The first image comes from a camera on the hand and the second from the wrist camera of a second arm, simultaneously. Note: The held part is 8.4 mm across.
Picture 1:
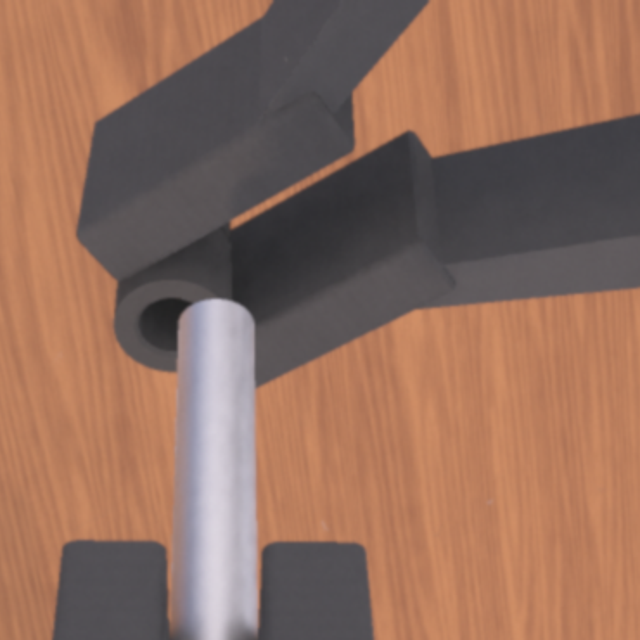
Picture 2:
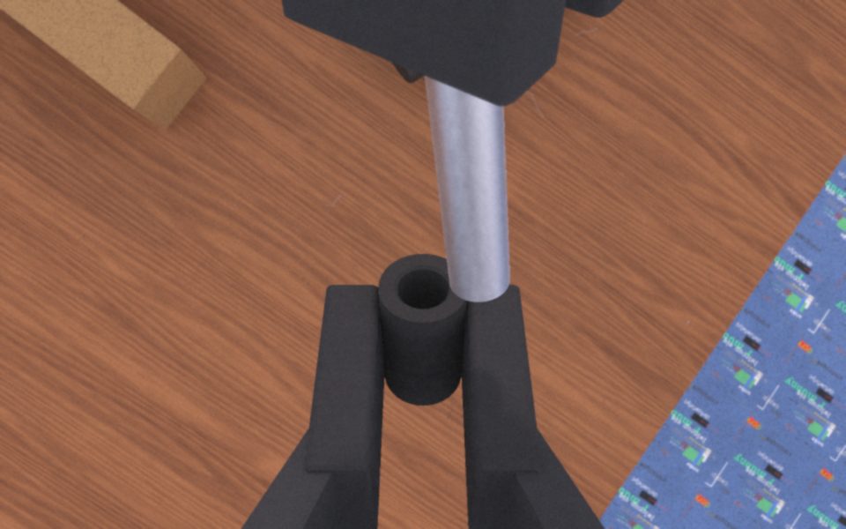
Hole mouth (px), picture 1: (172, 327)
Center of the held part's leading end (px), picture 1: (216, 325)
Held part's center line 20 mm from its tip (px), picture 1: (215, 468)
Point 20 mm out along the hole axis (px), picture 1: (168, 436)
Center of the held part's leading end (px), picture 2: (479, 279)
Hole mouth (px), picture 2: (422, 286)
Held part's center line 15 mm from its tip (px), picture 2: (472, 195)
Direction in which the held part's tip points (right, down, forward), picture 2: [0.11, 0.72, 0.69]
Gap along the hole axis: 16.5 mm
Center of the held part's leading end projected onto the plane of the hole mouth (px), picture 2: (473, 348)
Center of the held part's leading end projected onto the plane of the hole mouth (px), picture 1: (217, 238)

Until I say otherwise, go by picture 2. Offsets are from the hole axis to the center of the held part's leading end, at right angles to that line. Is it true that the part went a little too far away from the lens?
No

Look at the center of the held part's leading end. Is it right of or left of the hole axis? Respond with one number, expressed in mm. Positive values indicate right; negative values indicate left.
8.5

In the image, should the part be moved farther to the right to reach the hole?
No

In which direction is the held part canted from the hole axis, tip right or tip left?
Right

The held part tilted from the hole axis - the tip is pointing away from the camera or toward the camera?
Toward

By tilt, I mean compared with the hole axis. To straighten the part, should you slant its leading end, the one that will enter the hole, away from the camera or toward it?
away

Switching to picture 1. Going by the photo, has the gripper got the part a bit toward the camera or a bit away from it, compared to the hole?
A bit toward the camera, 13.9 mm.

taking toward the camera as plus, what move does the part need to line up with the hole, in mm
-13.9 mm

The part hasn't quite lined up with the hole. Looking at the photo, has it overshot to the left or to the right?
It has overshot to the right.

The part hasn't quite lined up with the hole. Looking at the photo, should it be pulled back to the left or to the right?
It should be pulled back to the left.
